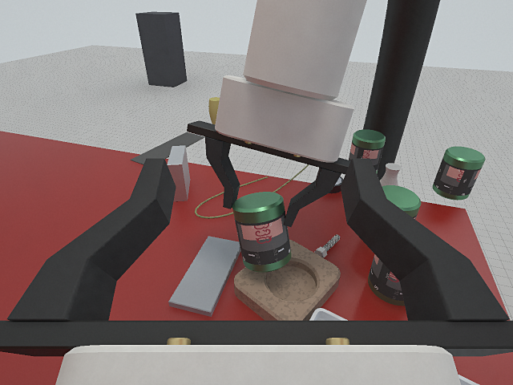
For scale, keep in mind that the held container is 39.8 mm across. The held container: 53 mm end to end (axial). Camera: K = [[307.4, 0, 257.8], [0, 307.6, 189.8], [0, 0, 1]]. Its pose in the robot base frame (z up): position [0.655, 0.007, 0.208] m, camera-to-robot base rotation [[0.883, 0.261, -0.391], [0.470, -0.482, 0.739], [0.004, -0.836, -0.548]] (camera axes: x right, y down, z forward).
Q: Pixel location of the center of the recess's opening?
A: (291, 277)
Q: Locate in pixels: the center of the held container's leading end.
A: (267, 259)
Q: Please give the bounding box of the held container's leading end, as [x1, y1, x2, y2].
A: [246, 248, 289, 272]
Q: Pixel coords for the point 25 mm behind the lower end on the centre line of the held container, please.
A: (262, 232)
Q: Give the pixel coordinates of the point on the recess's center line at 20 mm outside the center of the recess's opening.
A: (293, 260)
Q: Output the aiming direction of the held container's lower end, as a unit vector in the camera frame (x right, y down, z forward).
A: [0.16, 0.94, 0.30]
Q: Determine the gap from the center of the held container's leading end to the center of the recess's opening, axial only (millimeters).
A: 8
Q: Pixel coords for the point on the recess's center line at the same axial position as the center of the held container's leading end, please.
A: (292, 271)
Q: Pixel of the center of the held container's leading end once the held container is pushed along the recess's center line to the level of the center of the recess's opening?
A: (267, 266)
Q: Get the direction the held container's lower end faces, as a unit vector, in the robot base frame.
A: [0.27, -0.15, -0.95]
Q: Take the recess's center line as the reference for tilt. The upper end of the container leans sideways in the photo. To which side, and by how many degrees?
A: Left, 11°
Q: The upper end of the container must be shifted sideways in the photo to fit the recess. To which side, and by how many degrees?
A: Right, 11°
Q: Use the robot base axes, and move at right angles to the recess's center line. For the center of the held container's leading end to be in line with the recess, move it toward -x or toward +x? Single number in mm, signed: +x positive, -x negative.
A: 22
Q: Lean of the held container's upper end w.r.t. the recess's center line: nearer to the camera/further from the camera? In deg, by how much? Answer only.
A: 14 deg further
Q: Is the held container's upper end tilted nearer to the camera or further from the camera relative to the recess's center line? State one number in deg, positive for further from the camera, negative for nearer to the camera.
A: 14
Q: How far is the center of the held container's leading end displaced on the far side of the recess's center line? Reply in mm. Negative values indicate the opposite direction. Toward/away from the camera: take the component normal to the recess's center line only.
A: 10
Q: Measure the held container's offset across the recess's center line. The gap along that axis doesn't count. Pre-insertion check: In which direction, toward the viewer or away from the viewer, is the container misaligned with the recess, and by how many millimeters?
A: Away from the viewer, 10 mm
